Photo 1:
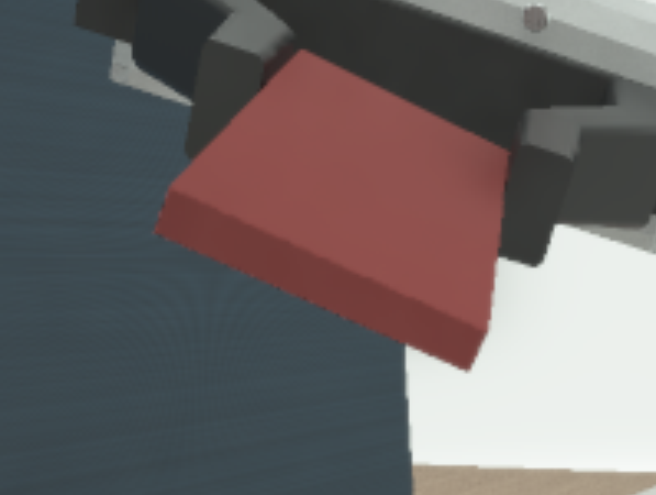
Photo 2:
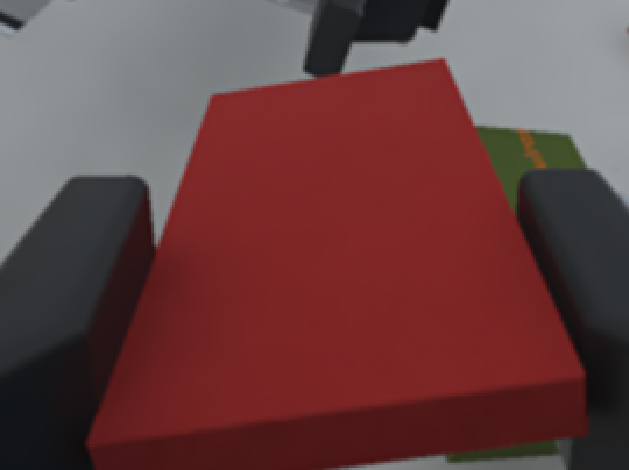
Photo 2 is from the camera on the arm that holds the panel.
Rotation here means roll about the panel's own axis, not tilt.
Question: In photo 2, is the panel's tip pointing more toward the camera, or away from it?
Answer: Away

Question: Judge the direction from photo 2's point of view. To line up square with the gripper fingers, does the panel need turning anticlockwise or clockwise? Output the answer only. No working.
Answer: Clockwise

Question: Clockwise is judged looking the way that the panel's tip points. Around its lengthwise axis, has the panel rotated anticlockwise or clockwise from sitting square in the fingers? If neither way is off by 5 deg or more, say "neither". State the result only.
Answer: Anticlockwise

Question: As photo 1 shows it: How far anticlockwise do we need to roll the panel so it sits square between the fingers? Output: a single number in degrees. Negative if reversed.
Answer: 8
